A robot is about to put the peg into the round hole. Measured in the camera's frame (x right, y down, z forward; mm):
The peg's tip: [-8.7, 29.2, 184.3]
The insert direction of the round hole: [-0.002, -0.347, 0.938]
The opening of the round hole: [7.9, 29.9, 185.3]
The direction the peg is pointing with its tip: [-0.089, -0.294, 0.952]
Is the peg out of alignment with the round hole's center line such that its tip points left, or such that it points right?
left

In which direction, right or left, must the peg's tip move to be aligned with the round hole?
right

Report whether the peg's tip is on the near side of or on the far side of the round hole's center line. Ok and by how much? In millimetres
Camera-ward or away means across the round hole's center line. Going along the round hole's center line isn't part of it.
near side, 1.0 mm

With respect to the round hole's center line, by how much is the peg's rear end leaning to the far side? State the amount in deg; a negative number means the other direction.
-3
